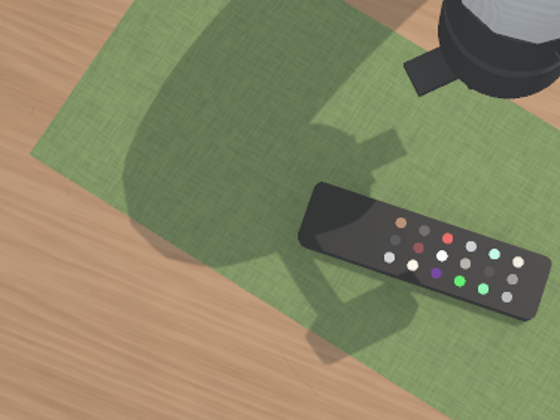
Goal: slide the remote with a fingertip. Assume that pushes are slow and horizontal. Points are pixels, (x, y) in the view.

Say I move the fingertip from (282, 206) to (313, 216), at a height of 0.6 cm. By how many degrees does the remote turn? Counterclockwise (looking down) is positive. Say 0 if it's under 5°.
0
